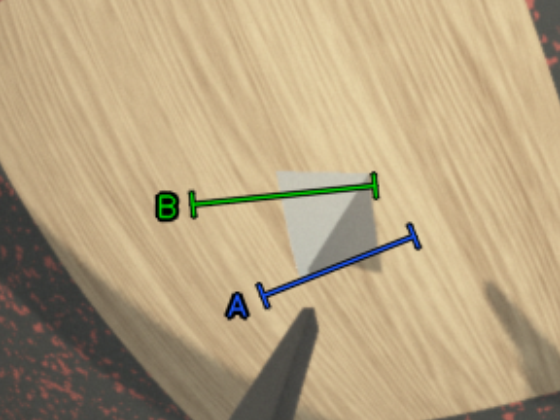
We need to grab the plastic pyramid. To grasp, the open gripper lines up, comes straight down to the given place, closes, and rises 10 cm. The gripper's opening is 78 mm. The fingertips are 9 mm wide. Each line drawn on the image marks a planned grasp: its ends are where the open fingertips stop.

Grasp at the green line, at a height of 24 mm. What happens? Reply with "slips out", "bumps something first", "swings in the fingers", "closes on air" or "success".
closes on air
